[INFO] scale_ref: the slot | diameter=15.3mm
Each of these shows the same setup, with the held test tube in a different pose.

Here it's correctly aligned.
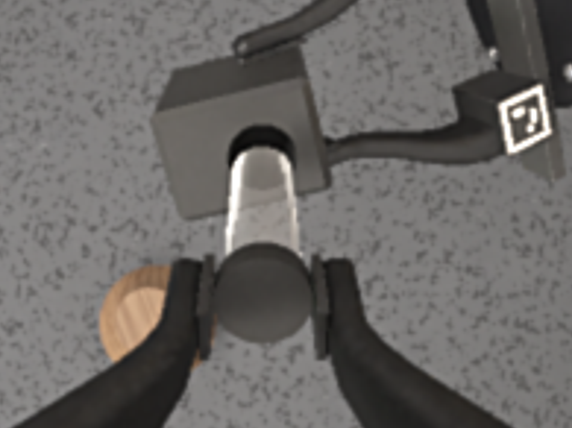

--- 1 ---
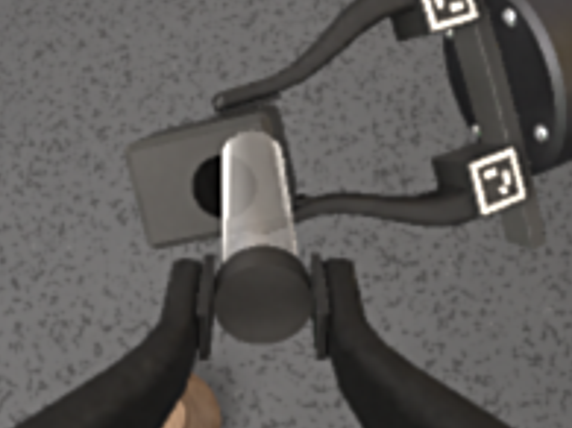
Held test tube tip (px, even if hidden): (252, 156)
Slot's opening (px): (224, 186)
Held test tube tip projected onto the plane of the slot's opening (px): (260, 145)
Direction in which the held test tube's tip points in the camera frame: [0.01, -0.38, 0.92]
